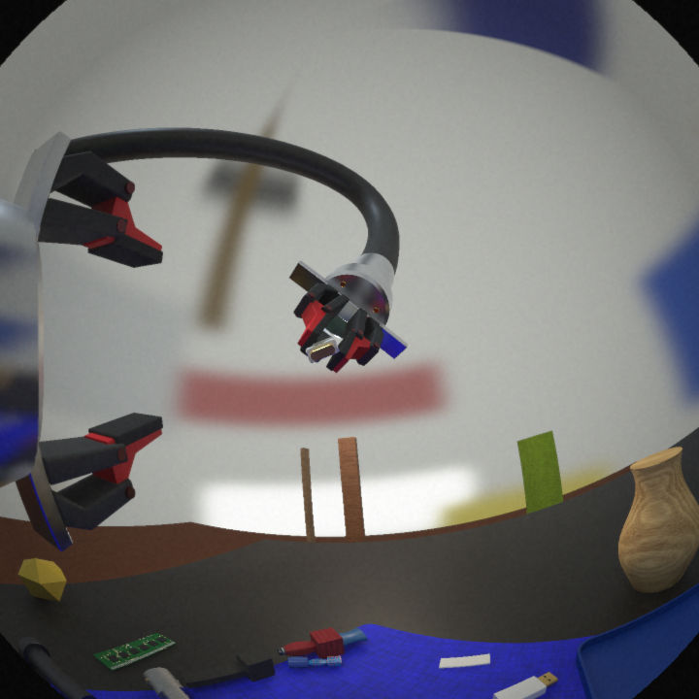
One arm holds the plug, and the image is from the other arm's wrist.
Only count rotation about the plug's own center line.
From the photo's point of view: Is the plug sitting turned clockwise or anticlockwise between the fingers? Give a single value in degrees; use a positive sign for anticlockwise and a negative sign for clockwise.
-31
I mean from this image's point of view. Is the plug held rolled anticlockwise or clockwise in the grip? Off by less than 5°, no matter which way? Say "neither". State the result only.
clockwise
